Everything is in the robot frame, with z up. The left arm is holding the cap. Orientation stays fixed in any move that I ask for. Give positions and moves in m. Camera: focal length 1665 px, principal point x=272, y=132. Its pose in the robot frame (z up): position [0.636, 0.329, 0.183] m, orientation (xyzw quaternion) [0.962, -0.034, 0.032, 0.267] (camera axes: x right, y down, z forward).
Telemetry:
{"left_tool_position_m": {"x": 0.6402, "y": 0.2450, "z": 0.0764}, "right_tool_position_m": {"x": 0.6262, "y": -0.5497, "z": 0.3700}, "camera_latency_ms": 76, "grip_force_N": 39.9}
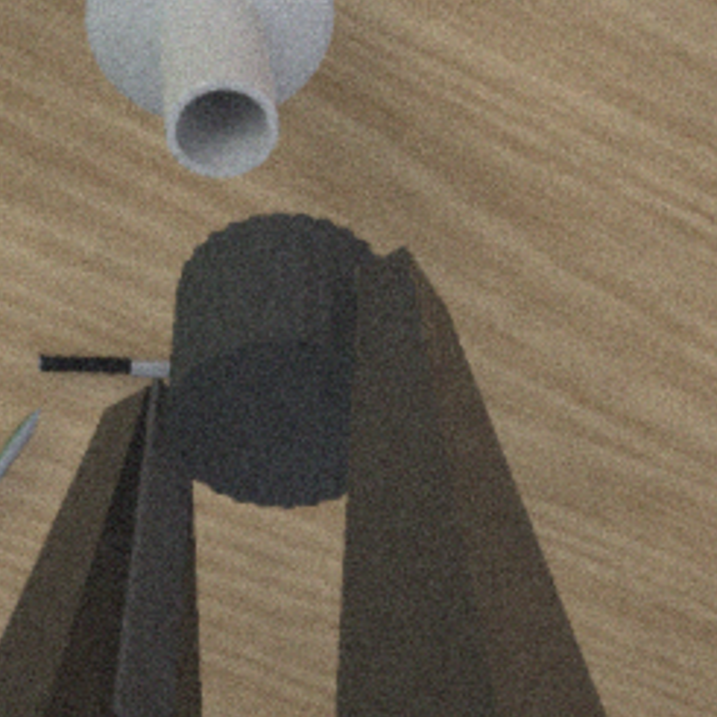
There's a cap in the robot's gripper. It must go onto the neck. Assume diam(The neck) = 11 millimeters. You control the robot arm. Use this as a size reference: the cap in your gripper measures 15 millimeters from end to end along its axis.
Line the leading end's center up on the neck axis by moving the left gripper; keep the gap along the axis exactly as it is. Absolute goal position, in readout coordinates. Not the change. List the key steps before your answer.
Now at {"x": 0.6402, "y": 0.2450, "z": 0.0764}
Move by {"x": -0.0038, "y": 0.0028, "z": 0.0000}
x: 0.6402 - 0.0038 = 0.6364
y: 0.2450 + 0.0028 = 0.2478
z: 0.0764 + 0.0000 = 0.0764
So: {"x": 0.6364, "y": 0.2478, "z": 0.0764}
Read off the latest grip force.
39.9 N
